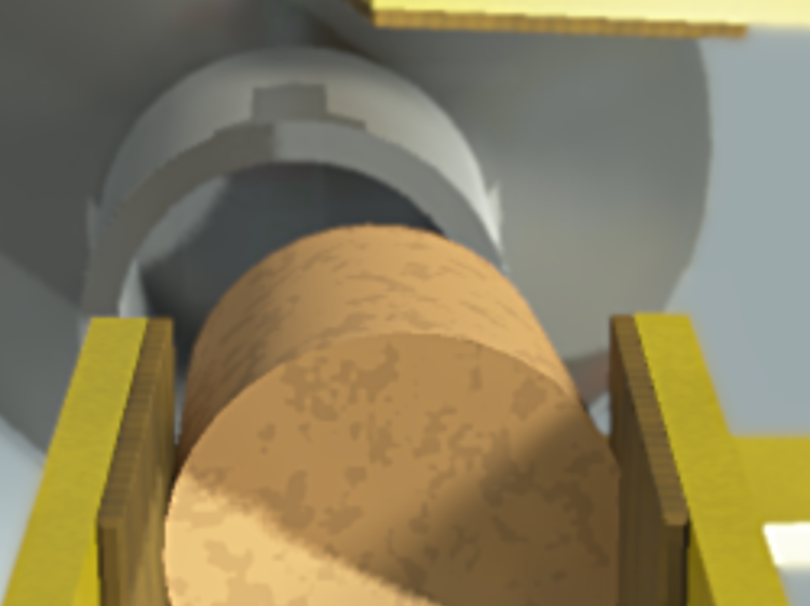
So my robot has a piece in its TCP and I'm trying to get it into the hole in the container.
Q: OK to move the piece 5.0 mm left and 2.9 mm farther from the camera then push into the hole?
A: Not yet. Tilt the piece's back end 2° left and 3° closer to the camera, pivoting on its leading end. Then make that move, and push it straight in.
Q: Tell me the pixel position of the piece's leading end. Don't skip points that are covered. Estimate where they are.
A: [369, 397]
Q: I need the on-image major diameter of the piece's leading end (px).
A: 365
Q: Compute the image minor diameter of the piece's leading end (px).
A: 331
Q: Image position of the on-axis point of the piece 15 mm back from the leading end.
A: [387, 492]
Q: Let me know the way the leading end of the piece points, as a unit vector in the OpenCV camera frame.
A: [-0.07, -0.36, 0.93]
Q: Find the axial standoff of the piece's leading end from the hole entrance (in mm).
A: 22.4
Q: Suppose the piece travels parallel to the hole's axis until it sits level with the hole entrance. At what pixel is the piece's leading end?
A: [359, 291]
